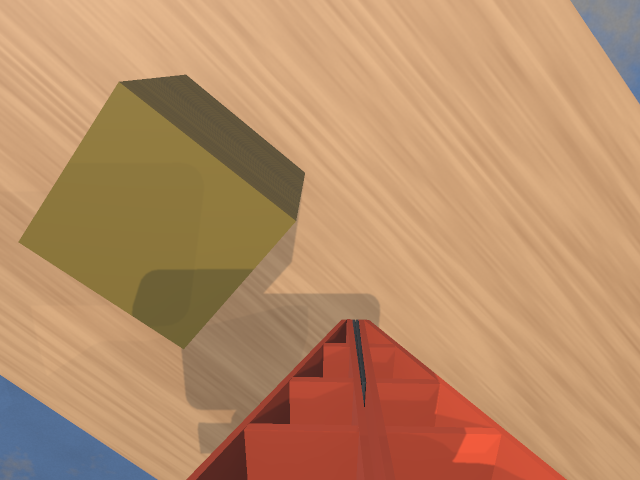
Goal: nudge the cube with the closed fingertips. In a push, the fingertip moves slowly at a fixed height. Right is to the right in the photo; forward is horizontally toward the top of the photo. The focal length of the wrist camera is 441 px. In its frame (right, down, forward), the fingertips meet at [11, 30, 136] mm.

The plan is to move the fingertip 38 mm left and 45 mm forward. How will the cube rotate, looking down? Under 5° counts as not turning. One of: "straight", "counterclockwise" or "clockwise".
counterclockwise

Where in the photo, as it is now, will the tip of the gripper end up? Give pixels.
[217, 197]
